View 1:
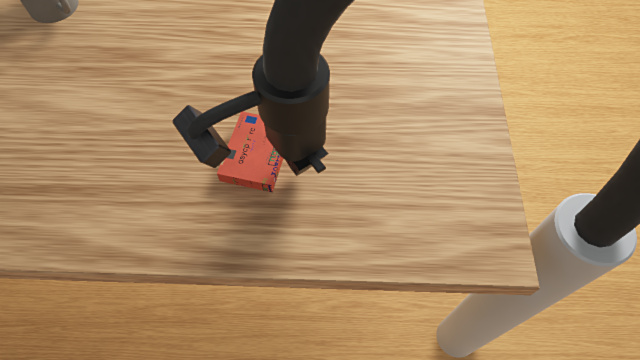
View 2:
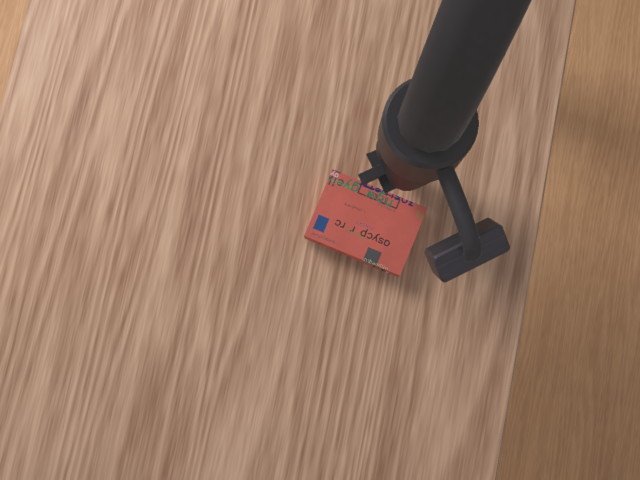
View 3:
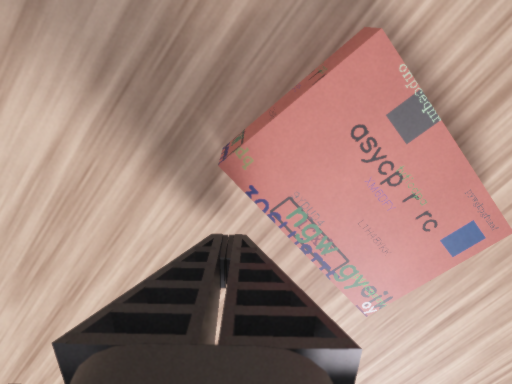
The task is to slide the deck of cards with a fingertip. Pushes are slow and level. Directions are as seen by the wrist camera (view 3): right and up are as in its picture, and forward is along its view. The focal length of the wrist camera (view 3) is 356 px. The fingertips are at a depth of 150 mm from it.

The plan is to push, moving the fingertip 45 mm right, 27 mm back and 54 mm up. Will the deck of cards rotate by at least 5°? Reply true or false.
true
